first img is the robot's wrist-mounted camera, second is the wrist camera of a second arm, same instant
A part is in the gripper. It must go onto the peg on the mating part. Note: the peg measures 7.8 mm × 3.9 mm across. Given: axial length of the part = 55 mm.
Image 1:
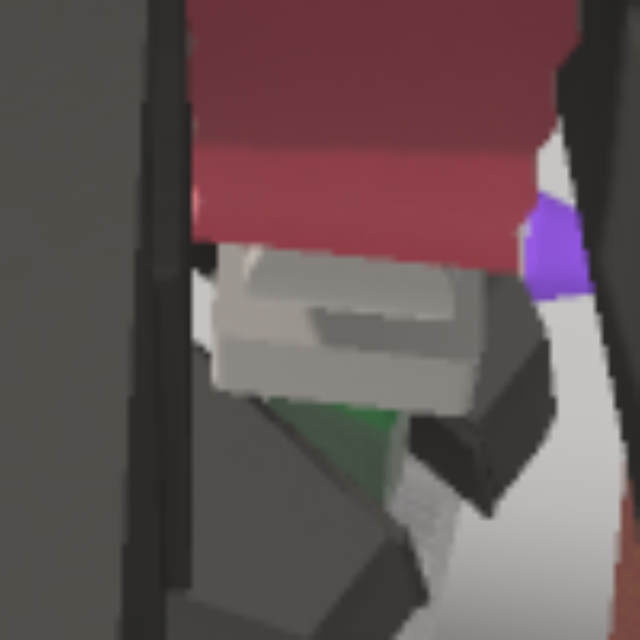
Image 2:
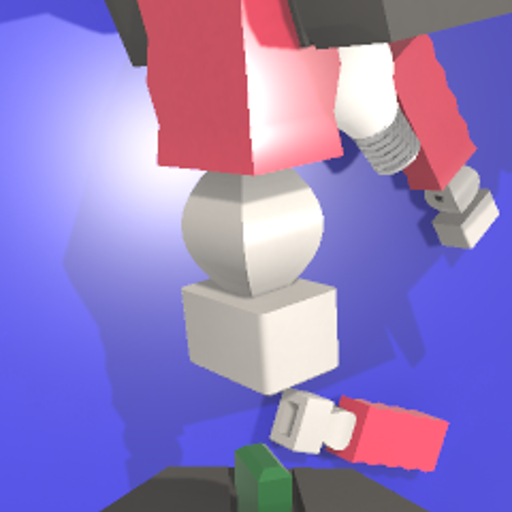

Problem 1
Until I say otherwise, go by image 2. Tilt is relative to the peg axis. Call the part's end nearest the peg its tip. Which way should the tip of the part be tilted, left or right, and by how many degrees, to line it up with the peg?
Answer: Left, 4 degrees

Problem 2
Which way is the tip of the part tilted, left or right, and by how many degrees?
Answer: Right, 4 degrees

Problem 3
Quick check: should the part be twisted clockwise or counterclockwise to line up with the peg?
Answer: clockwise

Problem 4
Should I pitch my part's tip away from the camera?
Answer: No.

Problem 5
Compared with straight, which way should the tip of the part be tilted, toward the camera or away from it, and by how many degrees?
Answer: Toward the camera, 2°

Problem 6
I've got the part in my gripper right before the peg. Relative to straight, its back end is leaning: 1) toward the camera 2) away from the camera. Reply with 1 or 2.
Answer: 1
